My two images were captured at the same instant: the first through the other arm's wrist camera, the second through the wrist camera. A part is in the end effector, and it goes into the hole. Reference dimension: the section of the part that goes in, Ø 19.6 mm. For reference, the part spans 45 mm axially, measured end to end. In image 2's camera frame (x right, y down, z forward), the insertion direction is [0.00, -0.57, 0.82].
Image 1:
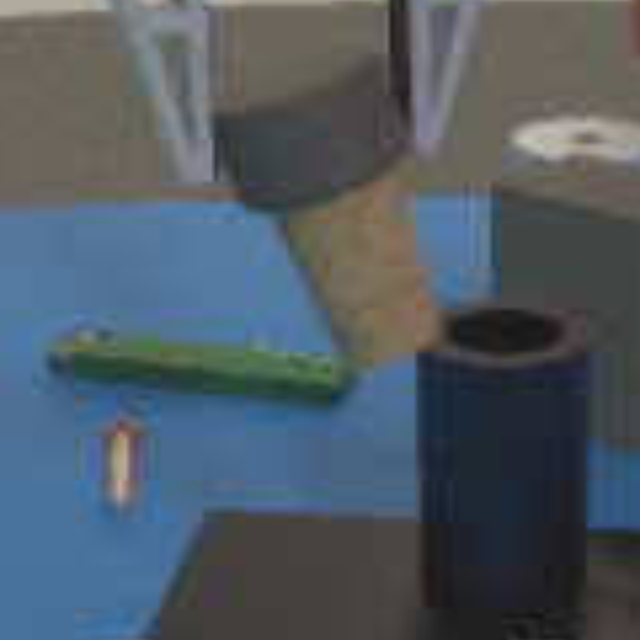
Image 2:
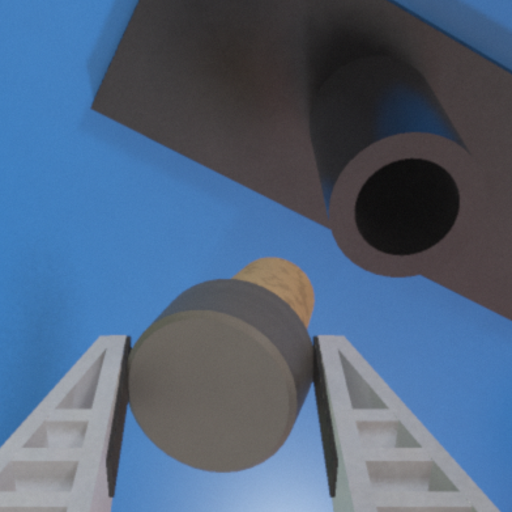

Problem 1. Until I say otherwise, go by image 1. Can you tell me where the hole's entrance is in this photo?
x=503, y=331
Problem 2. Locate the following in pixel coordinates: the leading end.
x=390, y=344
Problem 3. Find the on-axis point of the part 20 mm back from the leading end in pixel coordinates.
x=346, y=228
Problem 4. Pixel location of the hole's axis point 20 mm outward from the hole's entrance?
x=503, y=218
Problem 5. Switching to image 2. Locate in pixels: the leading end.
x=273, y=297
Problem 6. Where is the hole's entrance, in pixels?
x=407, y=208
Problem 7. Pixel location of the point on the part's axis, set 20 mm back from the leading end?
x=247, y=335
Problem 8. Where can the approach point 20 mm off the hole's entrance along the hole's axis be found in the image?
x=426, y=257
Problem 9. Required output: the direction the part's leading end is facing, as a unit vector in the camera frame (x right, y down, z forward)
[0.27, -0.42, 0.87]
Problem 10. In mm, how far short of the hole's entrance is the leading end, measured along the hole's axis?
7.4 mm
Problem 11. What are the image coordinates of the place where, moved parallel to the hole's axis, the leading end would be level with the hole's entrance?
x=271, y=278
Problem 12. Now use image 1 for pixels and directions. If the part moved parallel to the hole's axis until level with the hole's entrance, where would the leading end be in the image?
x=391, y=388
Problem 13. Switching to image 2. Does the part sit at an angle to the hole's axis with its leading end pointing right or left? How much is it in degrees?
13° right
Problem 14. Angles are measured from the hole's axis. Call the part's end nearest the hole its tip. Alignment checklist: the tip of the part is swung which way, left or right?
right
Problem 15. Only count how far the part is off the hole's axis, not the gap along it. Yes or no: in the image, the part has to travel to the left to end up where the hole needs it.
No
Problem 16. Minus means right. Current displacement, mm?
28.5 mm
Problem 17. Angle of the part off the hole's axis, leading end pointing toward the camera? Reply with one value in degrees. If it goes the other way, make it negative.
-13
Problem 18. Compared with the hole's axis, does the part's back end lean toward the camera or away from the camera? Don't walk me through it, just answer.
Toward
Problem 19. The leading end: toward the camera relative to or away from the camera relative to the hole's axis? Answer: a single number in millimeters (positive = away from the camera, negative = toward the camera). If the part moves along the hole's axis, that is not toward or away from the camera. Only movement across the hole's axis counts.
7.7
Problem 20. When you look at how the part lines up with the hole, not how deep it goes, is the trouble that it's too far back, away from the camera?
Yes
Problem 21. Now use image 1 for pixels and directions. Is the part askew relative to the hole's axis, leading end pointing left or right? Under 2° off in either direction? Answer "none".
Right
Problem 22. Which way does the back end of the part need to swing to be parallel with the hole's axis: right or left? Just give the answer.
Right
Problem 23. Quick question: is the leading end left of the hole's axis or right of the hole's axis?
Left
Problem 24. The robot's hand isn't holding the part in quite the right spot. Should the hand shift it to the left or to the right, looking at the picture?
It should shift it to the right.
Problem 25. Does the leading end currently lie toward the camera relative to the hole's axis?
Yes
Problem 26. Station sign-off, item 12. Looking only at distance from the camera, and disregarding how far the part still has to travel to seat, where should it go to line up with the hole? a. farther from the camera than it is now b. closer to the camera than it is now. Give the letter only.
a
